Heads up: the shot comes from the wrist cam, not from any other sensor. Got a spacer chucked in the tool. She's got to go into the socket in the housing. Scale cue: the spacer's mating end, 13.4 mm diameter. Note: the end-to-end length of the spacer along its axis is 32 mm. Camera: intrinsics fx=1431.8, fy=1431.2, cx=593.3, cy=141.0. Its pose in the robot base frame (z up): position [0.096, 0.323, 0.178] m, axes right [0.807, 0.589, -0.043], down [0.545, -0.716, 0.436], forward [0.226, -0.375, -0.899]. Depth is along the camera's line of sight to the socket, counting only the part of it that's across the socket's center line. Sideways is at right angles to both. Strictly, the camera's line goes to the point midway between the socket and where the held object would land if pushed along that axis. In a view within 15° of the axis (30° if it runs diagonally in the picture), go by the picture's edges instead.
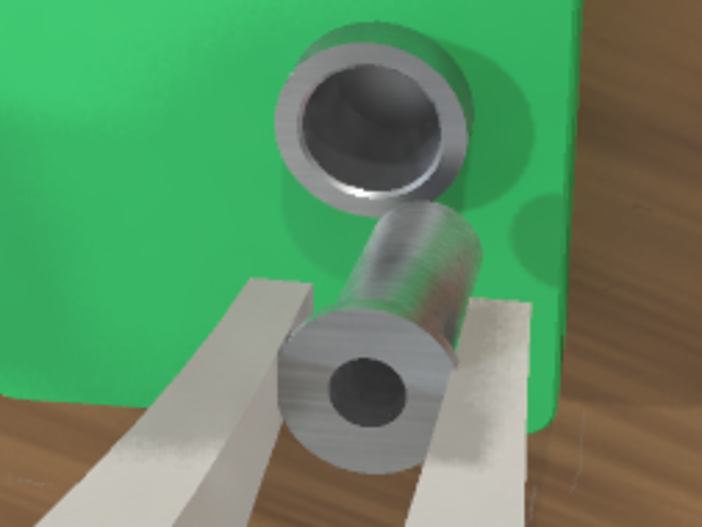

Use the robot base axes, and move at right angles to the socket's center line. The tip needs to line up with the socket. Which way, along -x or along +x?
-x
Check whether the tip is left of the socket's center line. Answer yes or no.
no
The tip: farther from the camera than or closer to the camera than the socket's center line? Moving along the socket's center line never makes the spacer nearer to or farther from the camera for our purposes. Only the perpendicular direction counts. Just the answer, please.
farther
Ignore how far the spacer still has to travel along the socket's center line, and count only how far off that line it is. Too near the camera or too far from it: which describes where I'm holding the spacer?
Too far from it.
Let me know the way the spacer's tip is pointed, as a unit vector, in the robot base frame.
[0.08, -0.07, -0.99]
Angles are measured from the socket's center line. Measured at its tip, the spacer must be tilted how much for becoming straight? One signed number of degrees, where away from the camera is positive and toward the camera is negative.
-5°
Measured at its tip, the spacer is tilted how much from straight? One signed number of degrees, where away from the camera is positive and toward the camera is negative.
+5°
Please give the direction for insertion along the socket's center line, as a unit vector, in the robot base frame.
[0.00, 0.00, -1.00]
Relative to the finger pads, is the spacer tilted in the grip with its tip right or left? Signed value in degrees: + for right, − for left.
2
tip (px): (425, 253)
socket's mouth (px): (370, 132)
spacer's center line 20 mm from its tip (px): (392, 334)
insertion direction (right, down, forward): [0.04, -0.44, 0.90]
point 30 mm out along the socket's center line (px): (315, 262)
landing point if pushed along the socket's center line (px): (434, 224)
